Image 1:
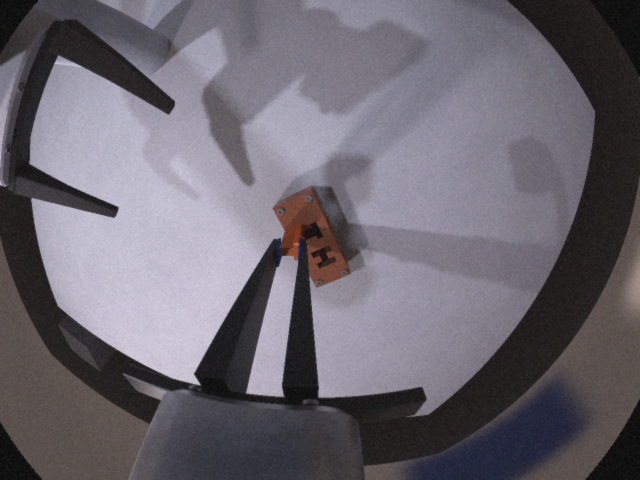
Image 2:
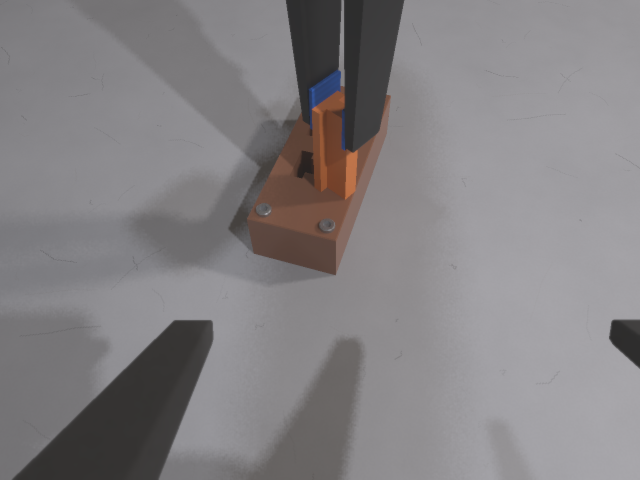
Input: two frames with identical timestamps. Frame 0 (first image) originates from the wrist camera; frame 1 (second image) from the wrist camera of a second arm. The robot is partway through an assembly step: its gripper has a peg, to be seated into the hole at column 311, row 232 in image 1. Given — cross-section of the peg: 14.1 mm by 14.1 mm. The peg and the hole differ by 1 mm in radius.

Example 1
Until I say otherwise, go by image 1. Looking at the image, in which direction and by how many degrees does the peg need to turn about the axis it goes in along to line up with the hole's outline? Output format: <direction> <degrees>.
counterclockwise 25
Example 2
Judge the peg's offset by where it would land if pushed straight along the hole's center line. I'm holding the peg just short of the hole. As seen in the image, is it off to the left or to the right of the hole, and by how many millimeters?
To the left, 16.1 mm
